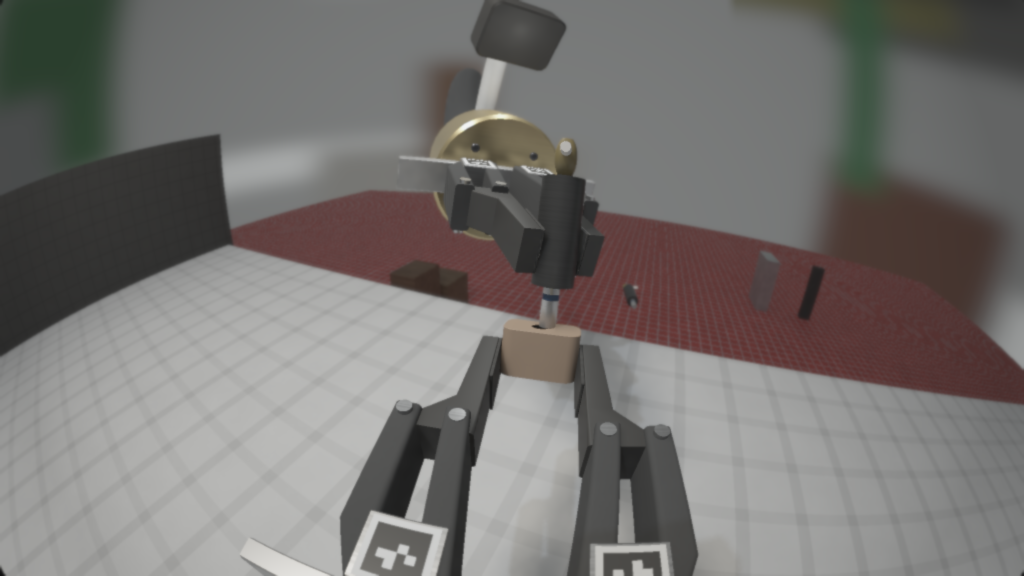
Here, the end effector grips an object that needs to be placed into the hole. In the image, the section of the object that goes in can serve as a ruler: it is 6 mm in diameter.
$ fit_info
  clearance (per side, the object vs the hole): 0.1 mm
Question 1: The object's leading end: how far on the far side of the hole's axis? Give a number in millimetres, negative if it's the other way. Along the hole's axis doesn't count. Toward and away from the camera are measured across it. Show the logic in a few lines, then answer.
Tip at [547, 326], hole at [540, 327]
Gap along the axis ≈ 0.3 mm
Pushed straight in, it lands at [546, 327]
Its miss has a component of 0.8 px further from the camera
Scale that way ≈ 0.71 px/mm
Offset = 0.8 / 0.71 = 1.1 mm
So: 1.1
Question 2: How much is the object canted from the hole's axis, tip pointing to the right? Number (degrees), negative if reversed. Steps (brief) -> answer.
Tip at [547, 326]
50 mm back along its center line: [563, 185]
If it were straight, that would be at [561, 185]
The difference has a component of 2.1 px to the right
At about 2.9 px/mm, that's 2.1 / 2.9 = 0.7 mm
Its back end leans asin(0.7 / 50) = 1° that way, so its tip points to the left
So: -1
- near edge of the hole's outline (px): [539, 329]
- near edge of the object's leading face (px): [546, 328]
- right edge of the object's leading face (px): [555, 327]
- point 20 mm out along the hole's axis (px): [545, 271]
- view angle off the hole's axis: 75 deg
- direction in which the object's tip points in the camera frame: [-0.10, 0.98, 0.19]
